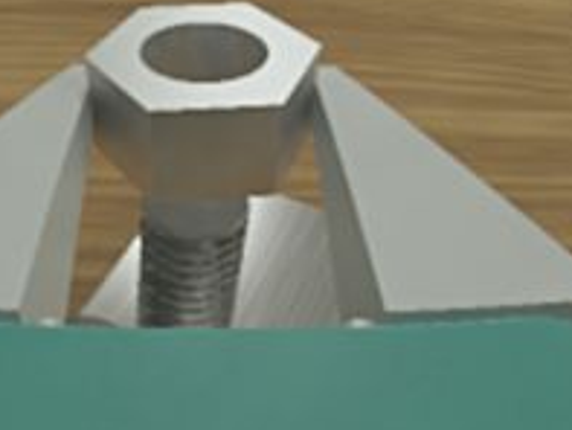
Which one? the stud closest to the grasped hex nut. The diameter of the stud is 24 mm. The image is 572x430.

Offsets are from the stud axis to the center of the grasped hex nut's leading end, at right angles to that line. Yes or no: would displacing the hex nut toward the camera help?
Yes

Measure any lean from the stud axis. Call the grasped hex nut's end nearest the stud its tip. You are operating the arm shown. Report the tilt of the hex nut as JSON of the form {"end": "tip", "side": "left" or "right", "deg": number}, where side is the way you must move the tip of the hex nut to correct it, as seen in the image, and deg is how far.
{"end": "tip", "side": "left", "deg": 5}
